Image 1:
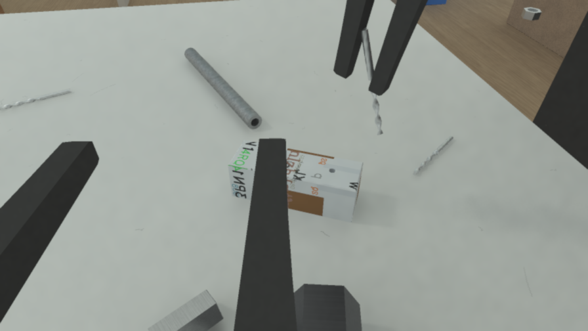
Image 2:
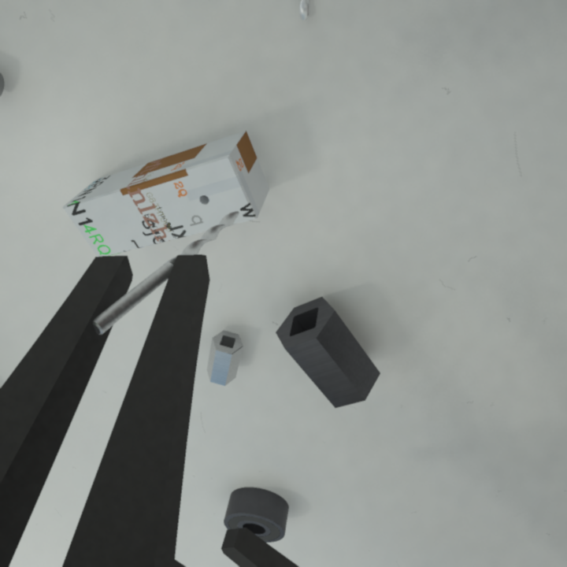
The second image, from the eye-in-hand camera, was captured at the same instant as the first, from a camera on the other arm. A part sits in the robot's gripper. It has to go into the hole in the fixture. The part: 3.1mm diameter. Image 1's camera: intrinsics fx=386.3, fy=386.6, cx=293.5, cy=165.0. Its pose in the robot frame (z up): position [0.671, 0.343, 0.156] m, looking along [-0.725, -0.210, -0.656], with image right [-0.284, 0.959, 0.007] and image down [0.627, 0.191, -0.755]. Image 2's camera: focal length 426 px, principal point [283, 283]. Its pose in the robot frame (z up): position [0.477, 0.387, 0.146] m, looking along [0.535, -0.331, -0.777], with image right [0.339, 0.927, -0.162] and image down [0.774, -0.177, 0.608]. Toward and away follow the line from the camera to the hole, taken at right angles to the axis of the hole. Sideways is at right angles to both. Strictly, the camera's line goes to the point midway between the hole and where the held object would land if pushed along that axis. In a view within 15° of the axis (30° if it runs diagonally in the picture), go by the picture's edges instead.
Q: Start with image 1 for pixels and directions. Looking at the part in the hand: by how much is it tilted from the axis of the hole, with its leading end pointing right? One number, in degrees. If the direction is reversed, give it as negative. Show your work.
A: Leading end at [380, 133]
30 mm back along its center line: [370, 72]
If it were straight, that would be at [391, 75]
The difference has a component of 20.3 px left
At about 2.4 px/mm, that's 20.3 / 2.4 = 8.5 mm
Its back end leans asin(8.5 / 30) = 16° that way, so its leading end points right
=> 16

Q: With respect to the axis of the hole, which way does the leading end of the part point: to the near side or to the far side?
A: near side
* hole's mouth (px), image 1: [332, 170]
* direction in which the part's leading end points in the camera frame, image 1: [0.24, 0.84, 0.49]
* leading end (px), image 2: [235, 214]
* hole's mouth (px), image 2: [204, 199]
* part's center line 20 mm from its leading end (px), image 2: [189, 252]
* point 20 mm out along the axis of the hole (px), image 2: [183, 230]
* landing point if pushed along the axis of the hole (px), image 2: [256, 175]
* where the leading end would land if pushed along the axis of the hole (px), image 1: [372, 174]

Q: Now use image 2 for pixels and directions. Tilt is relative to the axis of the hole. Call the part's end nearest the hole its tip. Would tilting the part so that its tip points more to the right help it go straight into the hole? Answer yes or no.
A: no

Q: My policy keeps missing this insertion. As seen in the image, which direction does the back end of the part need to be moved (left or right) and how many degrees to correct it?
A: Right, 15 degrees

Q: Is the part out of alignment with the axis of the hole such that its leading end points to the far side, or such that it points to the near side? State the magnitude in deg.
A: 10° to the near side

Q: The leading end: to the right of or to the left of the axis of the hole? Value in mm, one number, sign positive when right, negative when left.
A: 10.0
